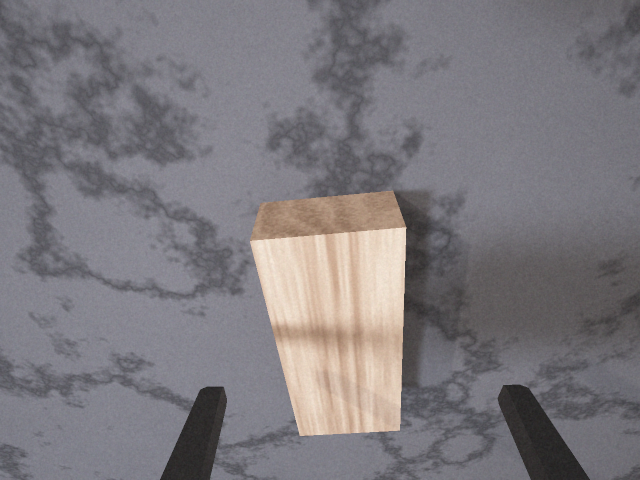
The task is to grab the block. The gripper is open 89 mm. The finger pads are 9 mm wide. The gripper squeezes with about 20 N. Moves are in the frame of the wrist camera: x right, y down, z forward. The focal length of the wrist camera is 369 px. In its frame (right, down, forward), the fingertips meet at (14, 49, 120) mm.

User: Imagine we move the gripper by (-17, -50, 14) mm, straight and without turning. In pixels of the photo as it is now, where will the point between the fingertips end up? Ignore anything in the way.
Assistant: (310, 236)

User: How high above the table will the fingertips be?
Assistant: 12 mm

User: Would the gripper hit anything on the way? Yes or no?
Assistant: No
